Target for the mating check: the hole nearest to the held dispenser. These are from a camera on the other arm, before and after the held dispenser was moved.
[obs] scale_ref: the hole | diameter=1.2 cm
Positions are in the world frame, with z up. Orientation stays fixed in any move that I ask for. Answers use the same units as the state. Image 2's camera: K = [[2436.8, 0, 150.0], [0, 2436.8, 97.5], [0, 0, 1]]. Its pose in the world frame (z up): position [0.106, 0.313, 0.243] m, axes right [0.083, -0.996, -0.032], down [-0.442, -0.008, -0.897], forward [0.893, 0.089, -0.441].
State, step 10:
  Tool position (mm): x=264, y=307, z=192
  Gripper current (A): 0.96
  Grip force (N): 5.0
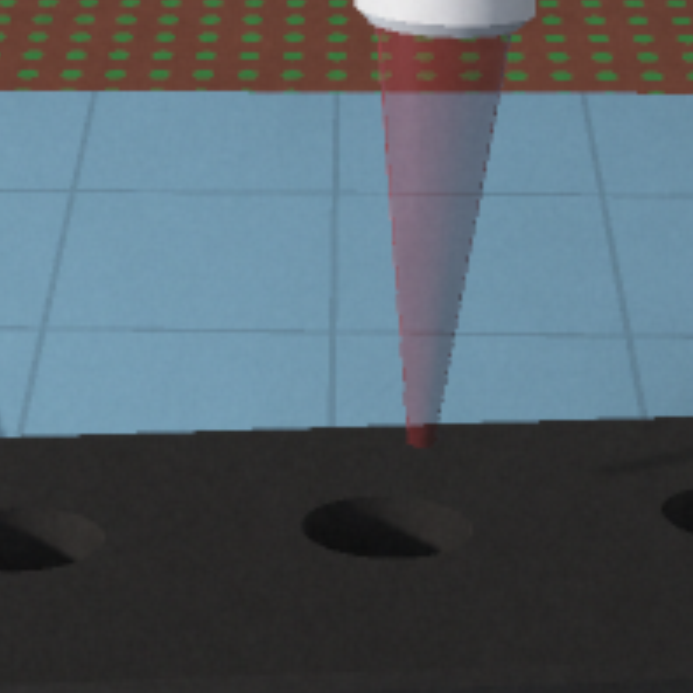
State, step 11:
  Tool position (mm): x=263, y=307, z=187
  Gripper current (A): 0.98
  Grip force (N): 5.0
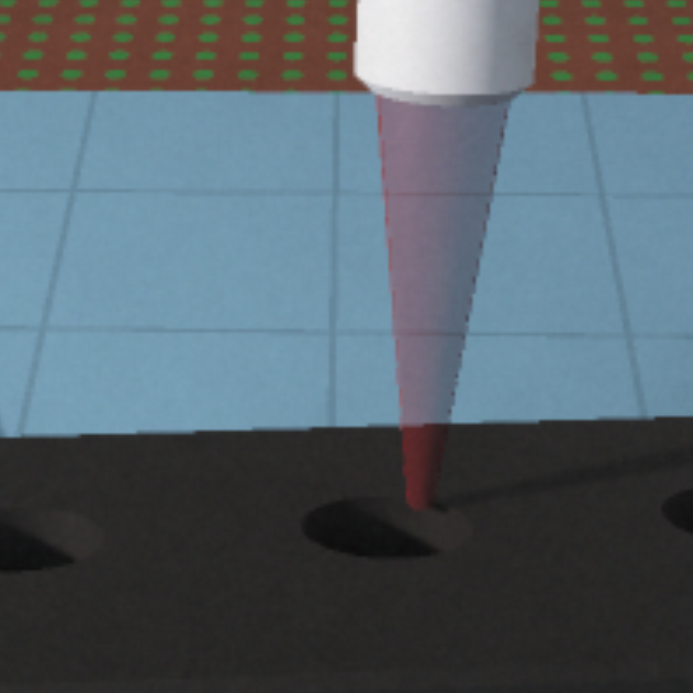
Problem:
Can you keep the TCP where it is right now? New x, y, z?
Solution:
x=263, y=307, z=187
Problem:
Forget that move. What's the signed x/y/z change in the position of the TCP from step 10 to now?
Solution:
x=-1, y=0, z=-5
